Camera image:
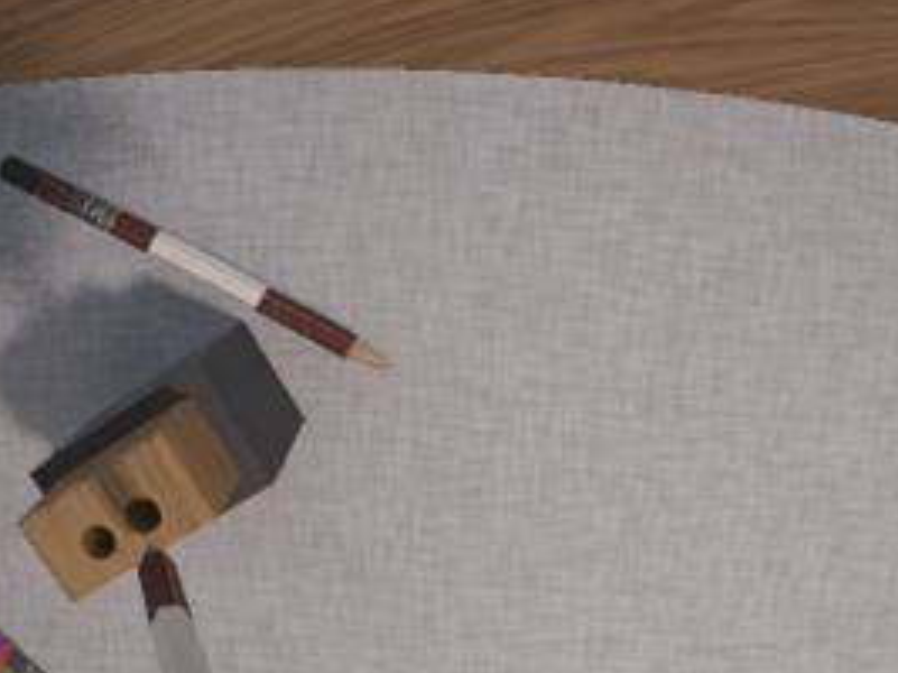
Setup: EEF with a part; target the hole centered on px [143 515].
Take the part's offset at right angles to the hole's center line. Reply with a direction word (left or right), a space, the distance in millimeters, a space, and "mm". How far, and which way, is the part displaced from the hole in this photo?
right 2 mm
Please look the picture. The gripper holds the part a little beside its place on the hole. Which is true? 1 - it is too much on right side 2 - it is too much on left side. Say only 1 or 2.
1
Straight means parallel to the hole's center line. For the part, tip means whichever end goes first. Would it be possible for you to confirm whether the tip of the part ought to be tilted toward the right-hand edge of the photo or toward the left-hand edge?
It ought to be tilted toward the right-hand edge.
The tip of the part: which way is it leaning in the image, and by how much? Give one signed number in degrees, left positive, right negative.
20°
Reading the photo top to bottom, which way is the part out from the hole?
Toward the bottom
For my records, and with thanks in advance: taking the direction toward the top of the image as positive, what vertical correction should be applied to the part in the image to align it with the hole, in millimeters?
+6 mm
